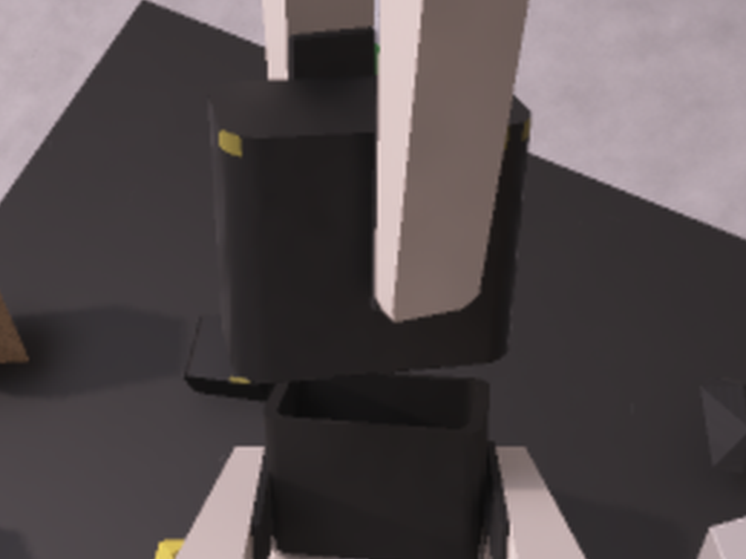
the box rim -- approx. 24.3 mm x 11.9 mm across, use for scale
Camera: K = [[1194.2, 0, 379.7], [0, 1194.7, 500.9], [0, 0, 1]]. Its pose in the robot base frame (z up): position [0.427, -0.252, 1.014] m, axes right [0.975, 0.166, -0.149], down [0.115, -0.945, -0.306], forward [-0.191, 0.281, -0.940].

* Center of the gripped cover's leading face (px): (363, 337)
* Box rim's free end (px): (378, 398)
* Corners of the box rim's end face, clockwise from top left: (284, 365), (491, 379), (480, 434), (259, 418)
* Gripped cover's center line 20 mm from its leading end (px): (367, 145)
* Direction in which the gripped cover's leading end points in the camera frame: [-0.03, 0.81, 0.59]
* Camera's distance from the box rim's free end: 13.4 cm
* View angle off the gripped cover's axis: 61.8°
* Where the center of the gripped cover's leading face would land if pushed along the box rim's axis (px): (366, 427)
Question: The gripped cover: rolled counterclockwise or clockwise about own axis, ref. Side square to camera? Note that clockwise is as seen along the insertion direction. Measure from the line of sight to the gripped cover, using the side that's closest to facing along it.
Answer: Counterclockwise
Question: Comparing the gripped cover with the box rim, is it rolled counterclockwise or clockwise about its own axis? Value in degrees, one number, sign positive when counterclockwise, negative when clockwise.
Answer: +22.5
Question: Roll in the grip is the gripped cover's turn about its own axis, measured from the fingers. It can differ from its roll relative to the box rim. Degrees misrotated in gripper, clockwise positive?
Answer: +12.9°
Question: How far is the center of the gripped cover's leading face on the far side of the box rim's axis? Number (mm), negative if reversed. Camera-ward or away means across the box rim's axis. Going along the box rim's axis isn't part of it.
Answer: -6
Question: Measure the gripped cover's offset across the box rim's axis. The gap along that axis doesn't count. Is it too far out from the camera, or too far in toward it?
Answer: Too far in toward the camera, 6 mm.
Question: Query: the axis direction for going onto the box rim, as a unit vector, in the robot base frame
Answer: [0.00, -0.60, -0.80]
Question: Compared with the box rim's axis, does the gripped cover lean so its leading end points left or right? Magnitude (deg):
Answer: Left, 2.5°
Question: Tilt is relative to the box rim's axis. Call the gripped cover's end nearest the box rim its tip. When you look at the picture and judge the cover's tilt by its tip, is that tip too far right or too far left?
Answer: The tip is too far left.
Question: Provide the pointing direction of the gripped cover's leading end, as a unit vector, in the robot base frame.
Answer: [-0.04, -0.60, -0.80]
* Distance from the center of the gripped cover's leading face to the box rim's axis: 6 mm
